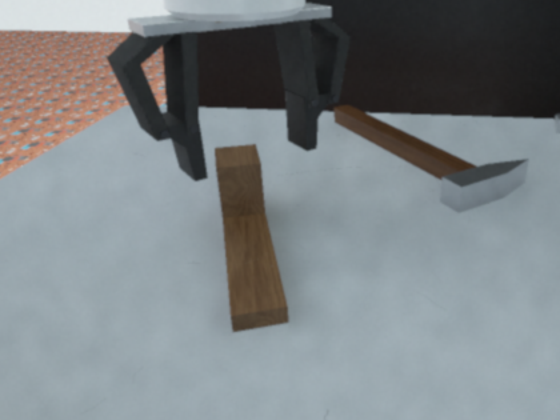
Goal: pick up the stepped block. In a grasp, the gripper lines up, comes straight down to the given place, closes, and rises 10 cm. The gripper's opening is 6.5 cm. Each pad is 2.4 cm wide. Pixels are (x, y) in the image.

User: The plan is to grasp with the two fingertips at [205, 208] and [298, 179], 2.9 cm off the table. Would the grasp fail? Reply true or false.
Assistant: true
